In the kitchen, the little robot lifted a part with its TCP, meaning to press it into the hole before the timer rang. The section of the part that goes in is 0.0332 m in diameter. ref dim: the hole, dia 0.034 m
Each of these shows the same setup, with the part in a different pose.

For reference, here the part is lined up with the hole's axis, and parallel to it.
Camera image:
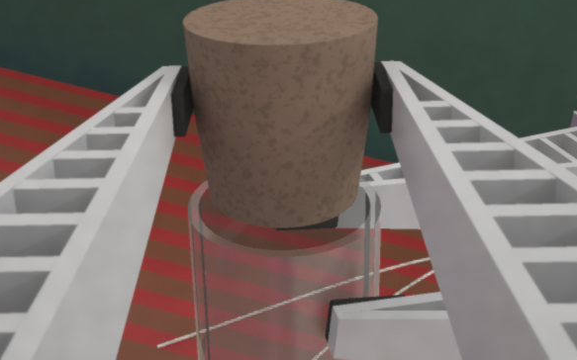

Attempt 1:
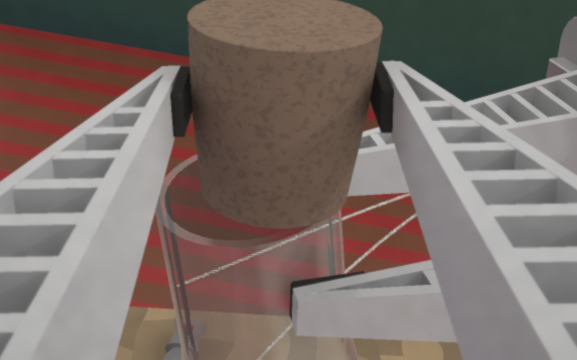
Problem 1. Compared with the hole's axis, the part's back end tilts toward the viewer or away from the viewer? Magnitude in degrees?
Away, 3°
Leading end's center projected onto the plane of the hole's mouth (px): (275, 198)

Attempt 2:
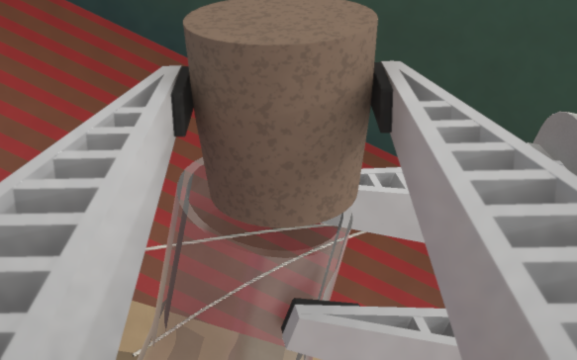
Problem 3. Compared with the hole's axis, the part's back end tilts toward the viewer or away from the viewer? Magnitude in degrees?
Away, 4°
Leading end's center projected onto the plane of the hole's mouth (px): (274, 226)

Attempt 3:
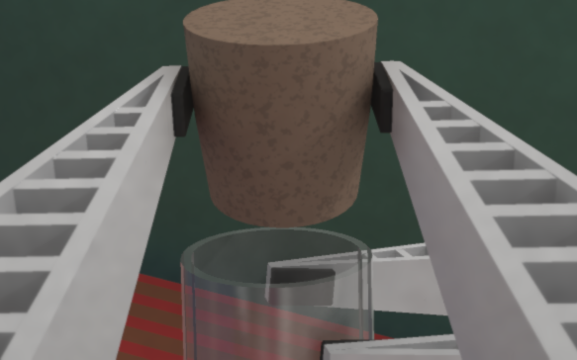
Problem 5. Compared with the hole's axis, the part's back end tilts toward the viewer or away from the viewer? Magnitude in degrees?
Toward, 16°
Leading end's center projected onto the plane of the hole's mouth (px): (285, 255)

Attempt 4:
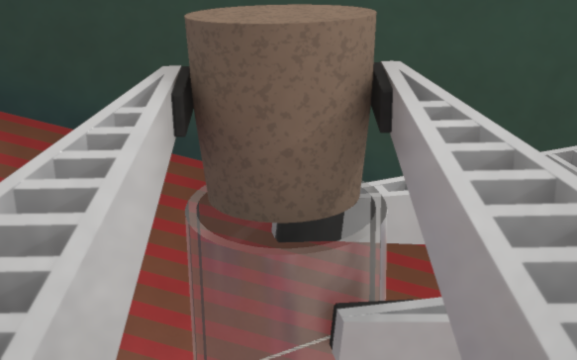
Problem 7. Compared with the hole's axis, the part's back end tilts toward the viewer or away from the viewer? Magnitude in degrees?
Away, 4°
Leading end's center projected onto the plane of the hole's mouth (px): (283, 200)

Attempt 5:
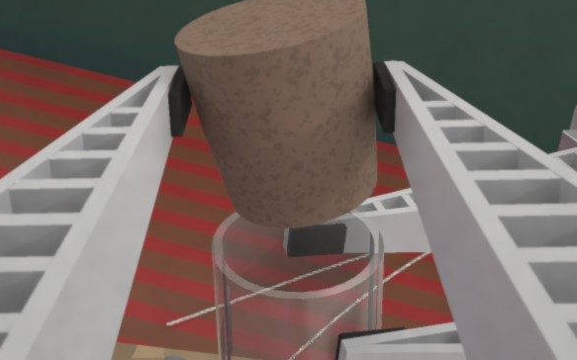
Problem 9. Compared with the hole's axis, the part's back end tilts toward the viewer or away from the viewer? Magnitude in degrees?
Away, 1°
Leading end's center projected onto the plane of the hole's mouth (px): (304, 272)

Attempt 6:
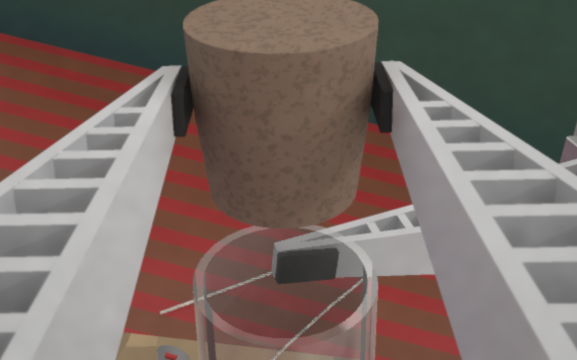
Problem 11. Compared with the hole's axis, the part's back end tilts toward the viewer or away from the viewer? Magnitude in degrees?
Away, 2°
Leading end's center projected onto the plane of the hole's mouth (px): (285, 269)

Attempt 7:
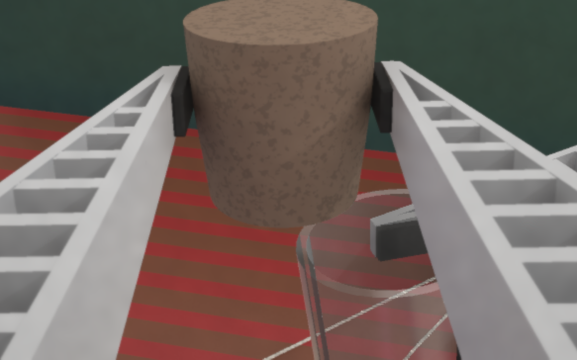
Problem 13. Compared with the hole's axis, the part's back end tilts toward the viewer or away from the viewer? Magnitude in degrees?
0°
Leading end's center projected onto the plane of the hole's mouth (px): (292, 241)
